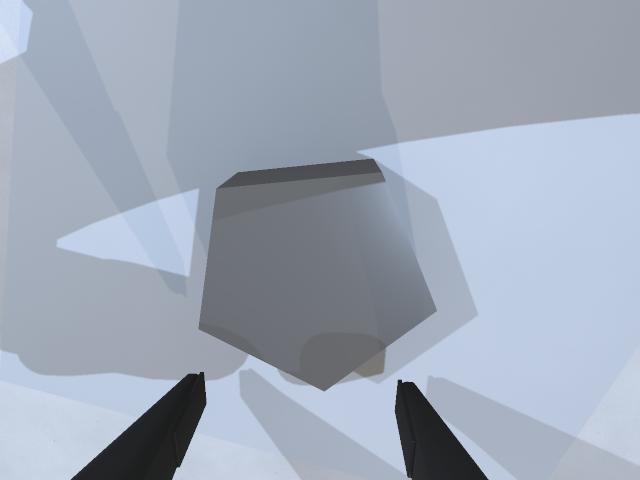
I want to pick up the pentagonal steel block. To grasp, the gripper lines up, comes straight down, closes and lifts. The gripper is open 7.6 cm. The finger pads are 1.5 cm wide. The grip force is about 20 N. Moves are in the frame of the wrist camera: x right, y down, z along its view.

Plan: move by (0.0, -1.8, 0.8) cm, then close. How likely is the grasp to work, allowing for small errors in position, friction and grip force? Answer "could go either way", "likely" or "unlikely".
unlikely
